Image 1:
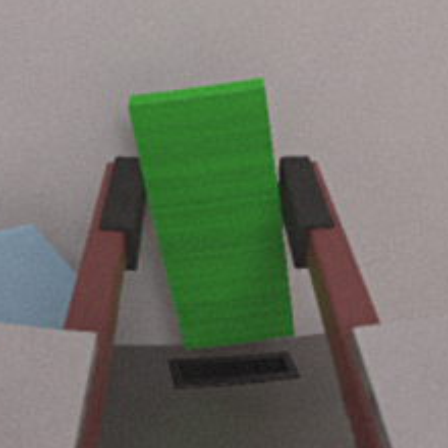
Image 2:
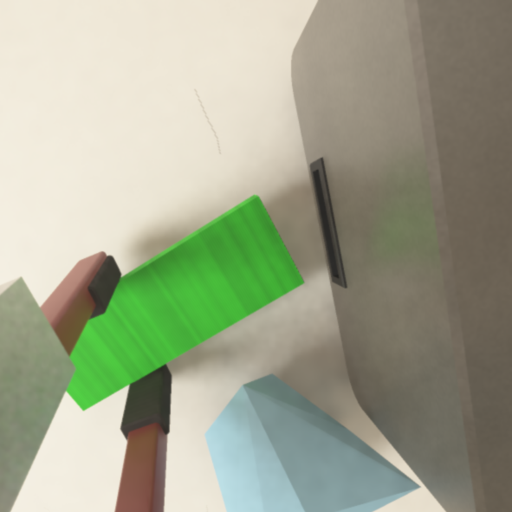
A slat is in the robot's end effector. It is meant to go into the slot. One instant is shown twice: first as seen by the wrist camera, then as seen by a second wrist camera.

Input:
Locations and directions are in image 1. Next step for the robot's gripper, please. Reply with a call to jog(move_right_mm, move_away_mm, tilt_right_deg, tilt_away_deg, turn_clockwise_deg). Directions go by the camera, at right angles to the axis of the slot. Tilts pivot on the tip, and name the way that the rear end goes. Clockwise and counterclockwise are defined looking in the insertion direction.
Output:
jog(1.0, -0.3, 15, 8, -11)
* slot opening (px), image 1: (234, 368)
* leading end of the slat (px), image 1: (239, 337)
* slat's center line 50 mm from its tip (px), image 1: (215, 203)
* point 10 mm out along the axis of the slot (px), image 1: (241, 346)
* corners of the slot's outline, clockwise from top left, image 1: (178, 363), (282, 356), (289, 370), (182, 379)
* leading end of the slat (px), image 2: (280, 239)
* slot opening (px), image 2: (325, 225)
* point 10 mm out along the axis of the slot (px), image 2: (291, 234)
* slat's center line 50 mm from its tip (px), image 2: (137, 325)
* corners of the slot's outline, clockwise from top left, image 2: (312, 171), (318, 169), (339, 278), (332, 275)
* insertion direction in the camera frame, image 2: [0.97, -0.24, -0.09]
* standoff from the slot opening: 13.2 mm
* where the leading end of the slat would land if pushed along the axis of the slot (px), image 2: (325, 227)
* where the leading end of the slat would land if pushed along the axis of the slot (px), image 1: (231, 367)
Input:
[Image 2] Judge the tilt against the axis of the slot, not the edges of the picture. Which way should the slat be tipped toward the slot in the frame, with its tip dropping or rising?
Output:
dropping
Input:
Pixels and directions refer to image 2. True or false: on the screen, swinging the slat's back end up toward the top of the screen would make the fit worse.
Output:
False
